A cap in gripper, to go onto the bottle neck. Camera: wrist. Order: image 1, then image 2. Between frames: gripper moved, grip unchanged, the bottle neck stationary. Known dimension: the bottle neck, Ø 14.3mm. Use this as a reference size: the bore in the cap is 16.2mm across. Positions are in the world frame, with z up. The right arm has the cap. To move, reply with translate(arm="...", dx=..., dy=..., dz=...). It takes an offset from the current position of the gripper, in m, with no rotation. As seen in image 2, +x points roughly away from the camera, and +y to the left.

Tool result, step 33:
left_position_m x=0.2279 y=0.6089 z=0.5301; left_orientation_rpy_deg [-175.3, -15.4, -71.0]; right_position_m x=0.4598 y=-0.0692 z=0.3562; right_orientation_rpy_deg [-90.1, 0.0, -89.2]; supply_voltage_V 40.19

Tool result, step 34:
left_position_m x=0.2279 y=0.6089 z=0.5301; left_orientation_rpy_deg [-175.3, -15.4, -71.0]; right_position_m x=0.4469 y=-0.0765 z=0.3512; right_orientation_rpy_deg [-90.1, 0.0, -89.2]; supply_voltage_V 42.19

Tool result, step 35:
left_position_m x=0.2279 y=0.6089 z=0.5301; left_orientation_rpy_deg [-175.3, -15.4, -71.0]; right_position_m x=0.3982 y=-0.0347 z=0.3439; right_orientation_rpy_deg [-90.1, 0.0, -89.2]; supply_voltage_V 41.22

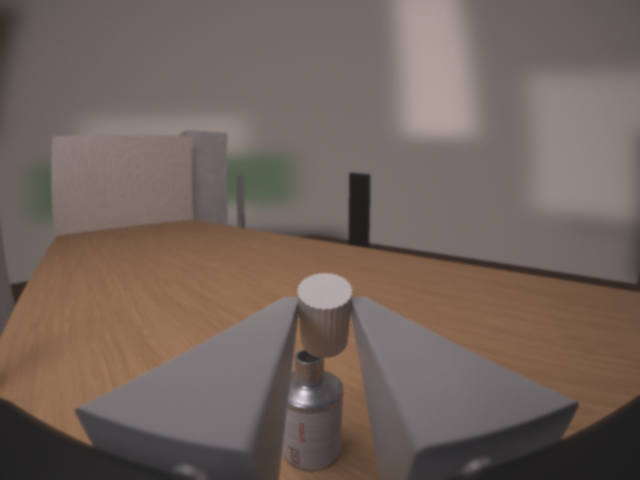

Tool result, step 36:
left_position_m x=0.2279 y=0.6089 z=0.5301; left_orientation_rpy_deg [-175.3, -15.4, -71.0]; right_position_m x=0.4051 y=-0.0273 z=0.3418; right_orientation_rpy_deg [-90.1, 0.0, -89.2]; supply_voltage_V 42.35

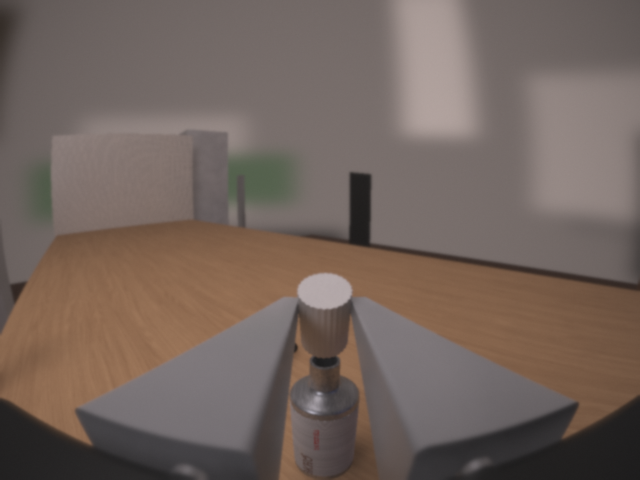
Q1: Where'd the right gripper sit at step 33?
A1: x=0.4598 y=-0.0692 z=0.3562
